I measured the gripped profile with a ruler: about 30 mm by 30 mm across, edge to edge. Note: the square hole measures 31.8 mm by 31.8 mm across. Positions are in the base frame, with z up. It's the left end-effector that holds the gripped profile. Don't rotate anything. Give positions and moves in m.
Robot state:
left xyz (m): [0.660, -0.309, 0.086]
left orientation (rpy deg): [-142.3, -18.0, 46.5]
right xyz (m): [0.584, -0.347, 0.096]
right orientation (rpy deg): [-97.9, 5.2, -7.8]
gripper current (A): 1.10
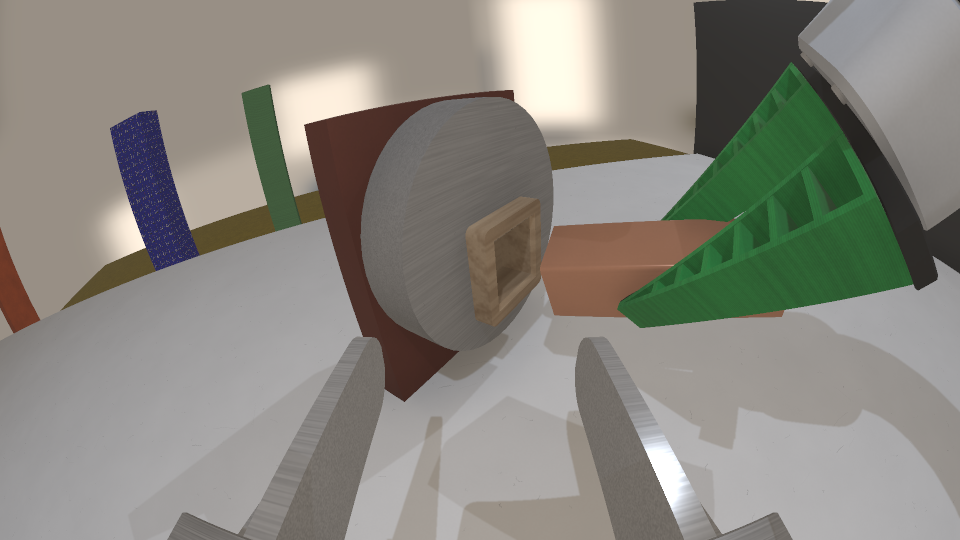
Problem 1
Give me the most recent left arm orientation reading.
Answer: [-142.3, -18.0, 46.5]
